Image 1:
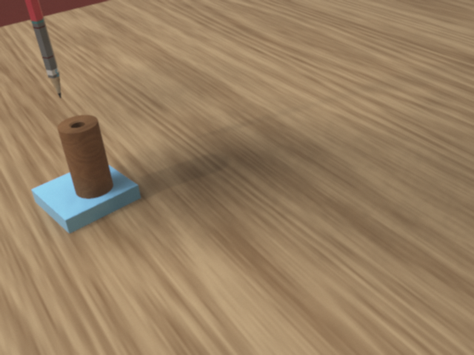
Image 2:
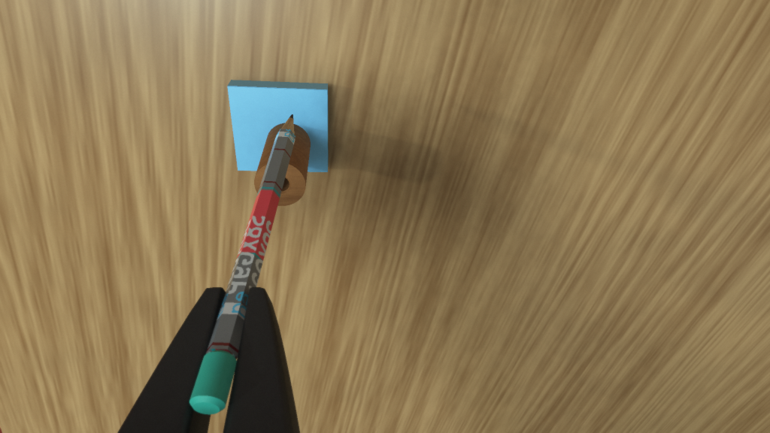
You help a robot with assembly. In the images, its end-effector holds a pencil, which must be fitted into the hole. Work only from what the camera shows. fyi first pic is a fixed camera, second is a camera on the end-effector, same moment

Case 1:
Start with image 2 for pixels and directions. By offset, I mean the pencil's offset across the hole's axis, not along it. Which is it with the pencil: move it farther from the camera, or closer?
Move it farther from the camera, 36.9 mm.
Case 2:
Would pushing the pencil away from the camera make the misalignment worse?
No
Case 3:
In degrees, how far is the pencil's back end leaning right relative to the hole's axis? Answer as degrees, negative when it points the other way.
-2.1
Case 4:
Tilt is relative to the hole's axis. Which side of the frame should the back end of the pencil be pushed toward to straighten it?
Right
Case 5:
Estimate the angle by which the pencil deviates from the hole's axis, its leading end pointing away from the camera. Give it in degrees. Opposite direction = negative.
-8.9
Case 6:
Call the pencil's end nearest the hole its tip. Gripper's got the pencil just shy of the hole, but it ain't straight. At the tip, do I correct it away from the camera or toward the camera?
Away
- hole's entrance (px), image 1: (77, 123)
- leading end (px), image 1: (60, 97)
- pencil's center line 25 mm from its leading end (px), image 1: (50, 63)
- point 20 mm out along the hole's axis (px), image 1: (69, 93)
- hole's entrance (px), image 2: (280, 184)
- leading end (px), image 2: (292, 115)
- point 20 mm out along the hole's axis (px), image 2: (275, 207)
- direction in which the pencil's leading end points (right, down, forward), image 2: [0.00, -0.67, 0.74]
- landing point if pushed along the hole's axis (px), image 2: (292, 111)
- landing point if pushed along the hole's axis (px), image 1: (62, 102)
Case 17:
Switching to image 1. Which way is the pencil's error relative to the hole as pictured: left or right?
Left
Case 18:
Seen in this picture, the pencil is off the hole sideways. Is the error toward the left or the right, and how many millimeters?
Toward the left, 5.8 mm
